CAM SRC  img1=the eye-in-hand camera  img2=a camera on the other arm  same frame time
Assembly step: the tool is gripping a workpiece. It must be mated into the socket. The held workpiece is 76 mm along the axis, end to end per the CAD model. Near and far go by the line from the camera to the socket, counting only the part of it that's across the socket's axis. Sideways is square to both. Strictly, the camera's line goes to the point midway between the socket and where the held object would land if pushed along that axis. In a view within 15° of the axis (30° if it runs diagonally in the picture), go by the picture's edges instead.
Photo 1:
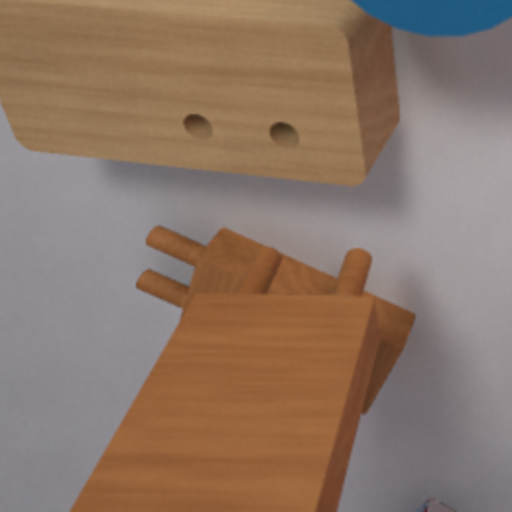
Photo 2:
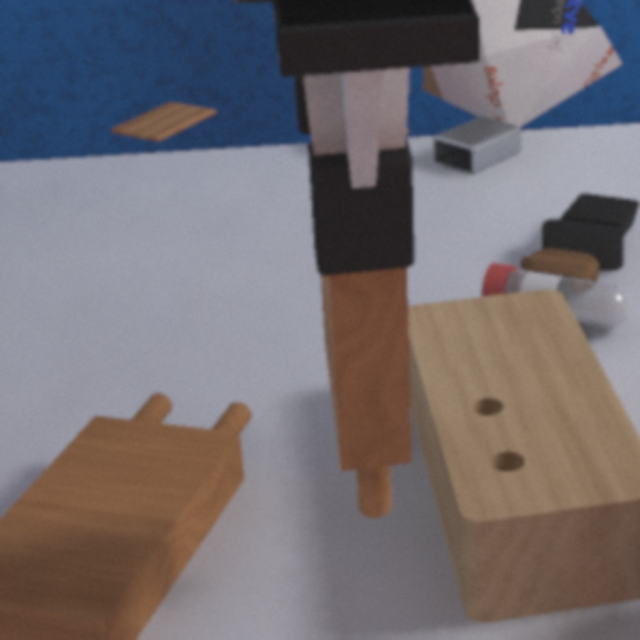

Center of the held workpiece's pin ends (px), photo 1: (314, 255)
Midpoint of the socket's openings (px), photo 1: (240, 131)
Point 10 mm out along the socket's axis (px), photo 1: (213, 160)
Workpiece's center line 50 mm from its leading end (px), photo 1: (215, 499)
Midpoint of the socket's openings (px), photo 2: (497, 433)
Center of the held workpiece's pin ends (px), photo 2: (369, 469)
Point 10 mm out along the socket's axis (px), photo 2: (496, 388)
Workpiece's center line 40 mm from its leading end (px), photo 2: (360, 288)
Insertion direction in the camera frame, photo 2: [0.04, 0.94, 0.33]
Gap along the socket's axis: 6.0 mm
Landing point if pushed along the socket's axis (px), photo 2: (370, 497)
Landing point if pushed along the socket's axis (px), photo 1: (326, 236)
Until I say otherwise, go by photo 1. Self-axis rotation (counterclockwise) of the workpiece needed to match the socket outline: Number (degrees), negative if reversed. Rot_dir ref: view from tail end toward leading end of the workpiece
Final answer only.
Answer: 1
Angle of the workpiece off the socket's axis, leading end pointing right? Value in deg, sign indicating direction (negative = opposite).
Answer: -7
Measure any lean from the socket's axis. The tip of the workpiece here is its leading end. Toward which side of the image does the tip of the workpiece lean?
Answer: Left
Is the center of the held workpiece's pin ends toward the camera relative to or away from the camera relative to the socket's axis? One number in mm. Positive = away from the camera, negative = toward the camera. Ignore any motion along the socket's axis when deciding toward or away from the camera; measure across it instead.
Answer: 12.4
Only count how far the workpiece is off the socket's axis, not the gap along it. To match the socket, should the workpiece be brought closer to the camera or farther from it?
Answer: Closer
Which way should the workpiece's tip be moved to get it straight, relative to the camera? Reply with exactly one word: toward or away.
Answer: toward
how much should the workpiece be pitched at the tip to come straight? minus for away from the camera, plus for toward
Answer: +5°
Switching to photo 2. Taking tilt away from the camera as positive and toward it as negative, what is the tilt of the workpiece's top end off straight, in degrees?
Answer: -8°
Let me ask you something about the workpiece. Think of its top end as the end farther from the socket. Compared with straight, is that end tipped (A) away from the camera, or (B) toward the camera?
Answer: B
